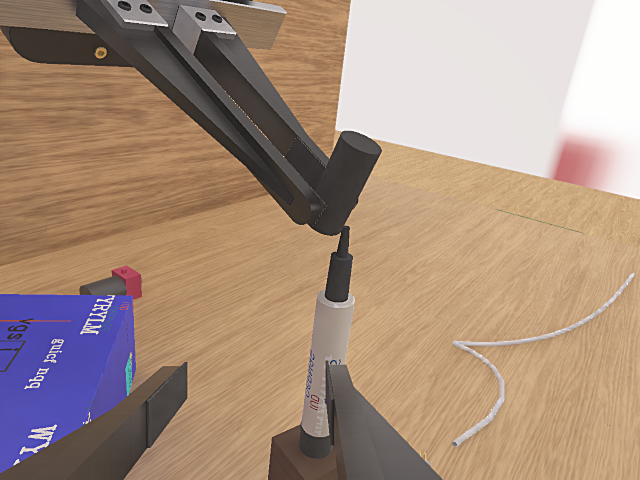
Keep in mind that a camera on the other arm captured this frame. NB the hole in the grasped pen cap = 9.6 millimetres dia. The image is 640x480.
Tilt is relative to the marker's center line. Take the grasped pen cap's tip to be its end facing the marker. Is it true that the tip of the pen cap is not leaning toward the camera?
Yes
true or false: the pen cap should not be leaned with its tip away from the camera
true
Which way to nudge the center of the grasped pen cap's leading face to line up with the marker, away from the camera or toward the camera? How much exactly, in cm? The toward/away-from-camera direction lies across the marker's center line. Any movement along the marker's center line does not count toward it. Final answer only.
0.57 cm away
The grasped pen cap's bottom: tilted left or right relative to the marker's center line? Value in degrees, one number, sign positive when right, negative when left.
-16
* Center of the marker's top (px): x=346, y=226
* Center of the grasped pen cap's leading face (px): x=322, y=223
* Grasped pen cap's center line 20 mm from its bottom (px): x=347, y=171
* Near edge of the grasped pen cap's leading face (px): x=319, y=233
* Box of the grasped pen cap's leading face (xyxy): [304, 211, 341, 236]
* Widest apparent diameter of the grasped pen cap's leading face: 40 px
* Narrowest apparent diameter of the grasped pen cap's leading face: 20 px
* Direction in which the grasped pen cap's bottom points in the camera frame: [-0.37, 0.76, 0.54]
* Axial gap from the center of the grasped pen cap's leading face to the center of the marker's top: 0.22 cm
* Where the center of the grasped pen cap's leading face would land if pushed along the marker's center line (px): x=322, y=229
